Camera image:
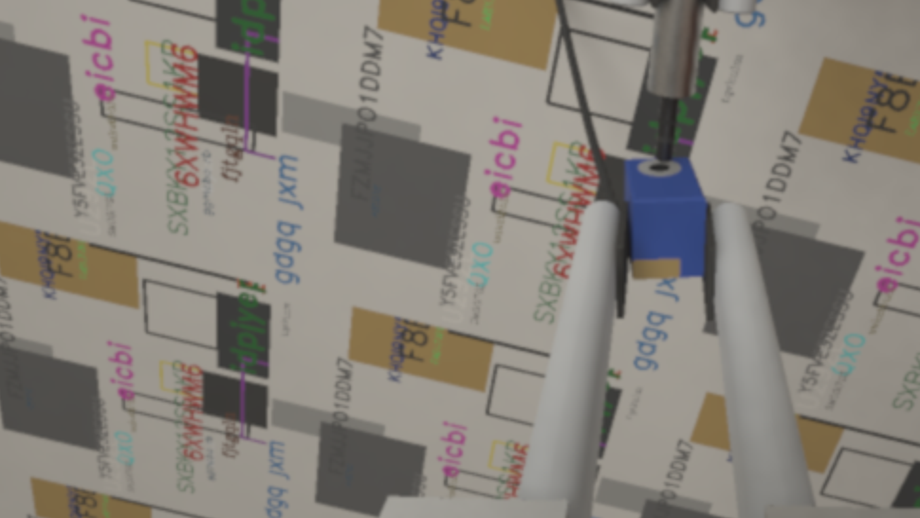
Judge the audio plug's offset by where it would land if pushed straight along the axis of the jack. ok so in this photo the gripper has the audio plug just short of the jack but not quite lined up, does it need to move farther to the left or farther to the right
farther to the left
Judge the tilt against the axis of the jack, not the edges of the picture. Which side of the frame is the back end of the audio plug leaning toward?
Right
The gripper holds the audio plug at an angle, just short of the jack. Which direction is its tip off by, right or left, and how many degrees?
Left, 5 degrees
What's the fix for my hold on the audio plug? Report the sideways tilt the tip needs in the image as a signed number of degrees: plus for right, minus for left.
5°
